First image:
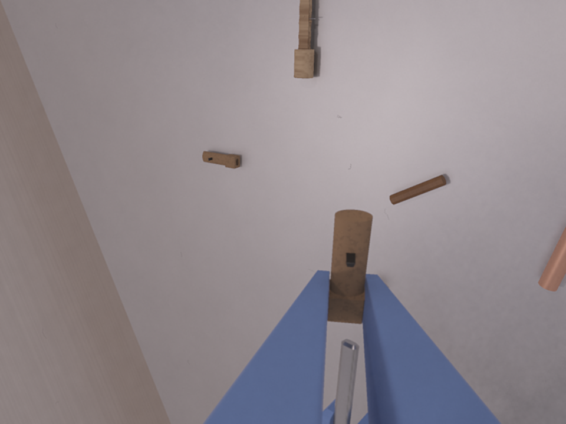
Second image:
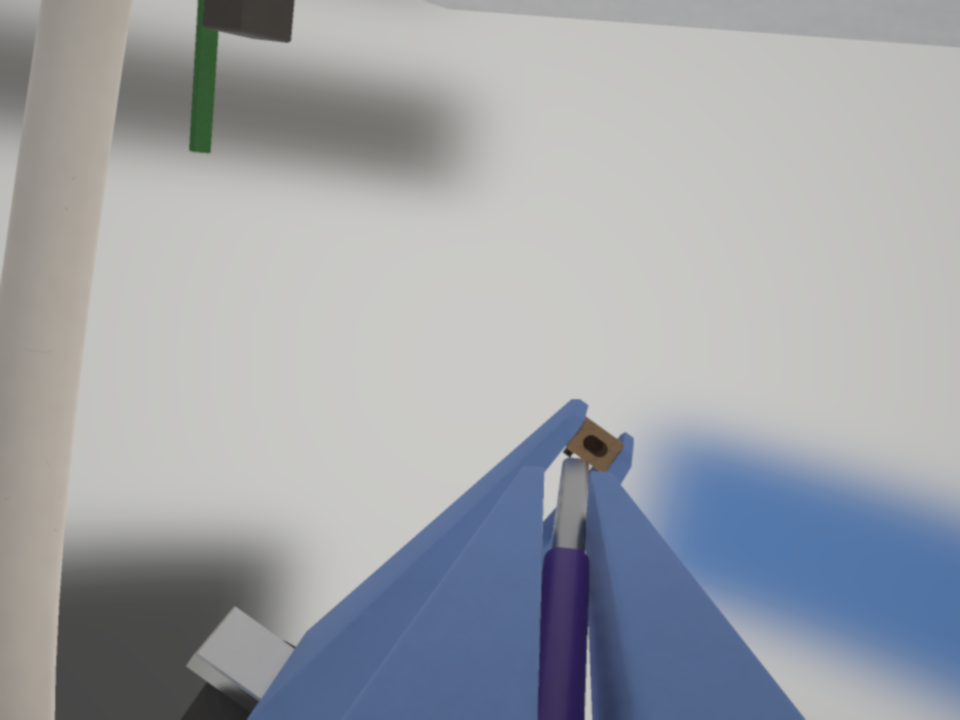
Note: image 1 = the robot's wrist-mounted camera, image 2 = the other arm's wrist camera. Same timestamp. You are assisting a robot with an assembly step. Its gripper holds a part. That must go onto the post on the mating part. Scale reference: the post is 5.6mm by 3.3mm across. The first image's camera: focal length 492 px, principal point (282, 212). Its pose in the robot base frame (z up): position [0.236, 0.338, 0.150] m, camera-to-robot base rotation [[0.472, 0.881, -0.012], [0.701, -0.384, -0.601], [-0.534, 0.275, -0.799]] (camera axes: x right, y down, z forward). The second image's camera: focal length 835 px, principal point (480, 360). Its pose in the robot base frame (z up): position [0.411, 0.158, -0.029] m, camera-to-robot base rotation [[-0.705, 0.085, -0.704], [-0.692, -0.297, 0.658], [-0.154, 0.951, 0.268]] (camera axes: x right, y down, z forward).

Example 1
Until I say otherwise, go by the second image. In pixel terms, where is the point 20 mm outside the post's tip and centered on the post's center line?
(578, 432)
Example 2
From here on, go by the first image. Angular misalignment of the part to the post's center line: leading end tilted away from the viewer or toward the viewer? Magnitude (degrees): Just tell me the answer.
Away, 14°
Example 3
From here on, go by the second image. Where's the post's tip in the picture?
(575, 464)
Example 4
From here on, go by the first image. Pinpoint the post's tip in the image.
(350, 342)
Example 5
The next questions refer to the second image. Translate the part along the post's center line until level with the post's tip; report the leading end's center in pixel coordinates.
(595, 458)
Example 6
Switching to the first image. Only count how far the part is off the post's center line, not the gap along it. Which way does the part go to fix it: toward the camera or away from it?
Toward the camera, 3.3 mm.
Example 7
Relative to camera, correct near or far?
Near
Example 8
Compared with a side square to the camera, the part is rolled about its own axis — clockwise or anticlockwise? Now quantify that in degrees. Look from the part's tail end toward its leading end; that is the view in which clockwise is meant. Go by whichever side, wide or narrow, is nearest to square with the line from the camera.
Anticlockwise, 3°
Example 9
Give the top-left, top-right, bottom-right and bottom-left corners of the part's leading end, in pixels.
(327, 302), (361, 305), (362, 325), (326, 322)
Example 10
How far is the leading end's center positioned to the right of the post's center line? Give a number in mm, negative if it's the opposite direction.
-2.6
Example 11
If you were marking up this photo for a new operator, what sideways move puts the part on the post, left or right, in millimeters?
Right, 2.6 mm
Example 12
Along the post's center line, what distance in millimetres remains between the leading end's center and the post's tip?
7.3 mm
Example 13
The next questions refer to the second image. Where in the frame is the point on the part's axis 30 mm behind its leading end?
(580, 430)
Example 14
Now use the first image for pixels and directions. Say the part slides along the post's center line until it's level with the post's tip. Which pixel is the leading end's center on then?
(342, 334)
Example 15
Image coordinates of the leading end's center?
(344, 313)
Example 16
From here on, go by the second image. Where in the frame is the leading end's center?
(595, 446)
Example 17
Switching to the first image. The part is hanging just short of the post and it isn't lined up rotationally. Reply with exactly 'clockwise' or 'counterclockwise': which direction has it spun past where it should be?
counterclockwise
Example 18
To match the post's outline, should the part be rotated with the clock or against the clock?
with
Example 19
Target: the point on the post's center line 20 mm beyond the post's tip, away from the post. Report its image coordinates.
(357, 281)
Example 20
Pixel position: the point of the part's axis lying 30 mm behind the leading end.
(352, 232)
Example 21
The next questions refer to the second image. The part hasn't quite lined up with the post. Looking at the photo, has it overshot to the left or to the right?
It has overshot to the right.
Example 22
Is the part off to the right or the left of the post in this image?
The right
